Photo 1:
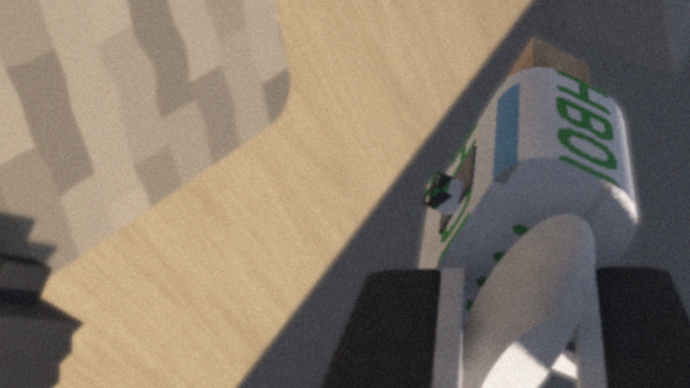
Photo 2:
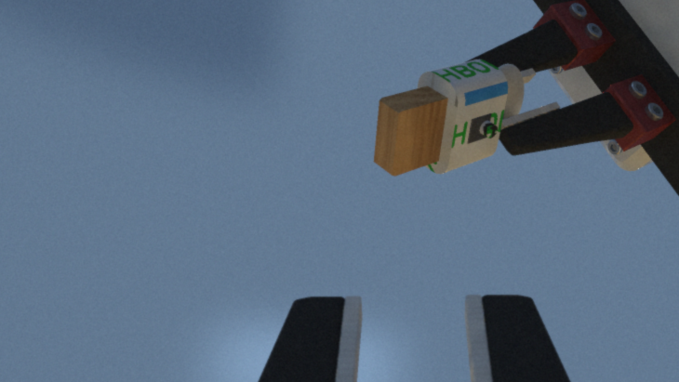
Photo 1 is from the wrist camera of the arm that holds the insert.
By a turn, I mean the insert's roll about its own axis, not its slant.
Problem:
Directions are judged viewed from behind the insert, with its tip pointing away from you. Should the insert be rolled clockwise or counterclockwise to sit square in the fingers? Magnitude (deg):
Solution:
29° counterclockwise
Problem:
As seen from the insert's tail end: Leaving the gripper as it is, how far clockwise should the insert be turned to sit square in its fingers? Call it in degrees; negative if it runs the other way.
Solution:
-29
